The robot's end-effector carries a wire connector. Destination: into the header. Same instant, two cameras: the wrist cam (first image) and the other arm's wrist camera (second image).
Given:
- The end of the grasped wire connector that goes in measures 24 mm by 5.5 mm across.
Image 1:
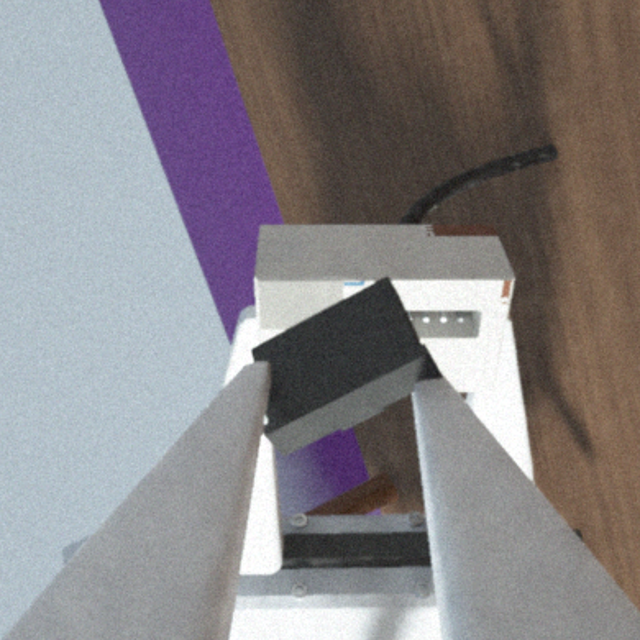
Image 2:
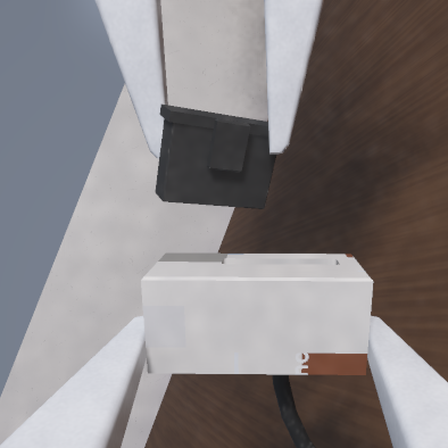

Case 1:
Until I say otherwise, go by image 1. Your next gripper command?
Tilt the wire connector's back end 11 degrees to the left and 12 degrees nearer to the camera, pivoting on its leading end. Twist it 28 degrees clockwise, as seen from its back end. Shift the wire connector 14 mm to the right and 10 mm further from the camera. Then slide it straight in.

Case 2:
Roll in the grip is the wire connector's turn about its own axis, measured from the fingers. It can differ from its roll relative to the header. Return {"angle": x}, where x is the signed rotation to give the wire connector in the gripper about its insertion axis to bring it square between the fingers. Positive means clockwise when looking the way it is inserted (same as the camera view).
{"angle": 26}

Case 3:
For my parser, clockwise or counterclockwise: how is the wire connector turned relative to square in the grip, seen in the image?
counterclockwise
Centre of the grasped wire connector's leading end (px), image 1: (324, 322)
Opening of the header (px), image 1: (409, 325)
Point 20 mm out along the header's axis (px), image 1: (423, 397)
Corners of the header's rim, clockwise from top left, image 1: (339, 310), (483, 310), (478, 339), (338, 339)
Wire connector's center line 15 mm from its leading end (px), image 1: (348, 393)
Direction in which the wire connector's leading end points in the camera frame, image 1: [-0.23, -0.73, 0.64]
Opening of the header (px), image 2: (280, 261)
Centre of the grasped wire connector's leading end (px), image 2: (211, 201)
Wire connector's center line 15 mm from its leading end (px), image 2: (224, 130)
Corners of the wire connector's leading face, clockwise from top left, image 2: (154, 193), (254, 201), (265, 209), (161, 202)
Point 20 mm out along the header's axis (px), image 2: (282, 161)
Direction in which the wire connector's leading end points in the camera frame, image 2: [-0.22, 0.84, 0.49]
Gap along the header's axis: 11 mm
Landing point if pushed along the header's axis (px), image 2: (212, 253)
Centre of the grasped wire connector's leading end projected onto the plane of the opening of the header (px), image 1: (323, 284)

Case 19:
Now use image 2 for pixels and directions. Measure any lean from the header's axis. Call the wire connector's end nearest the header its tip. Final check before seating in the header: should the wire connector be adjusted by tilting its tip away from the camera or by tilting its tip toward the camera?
It should be adjusted by tilting its tip 10° toward the camera.

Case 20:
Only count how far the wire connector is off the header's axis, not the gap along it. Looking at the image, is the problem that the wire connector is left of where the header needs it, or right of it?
It's left of it.
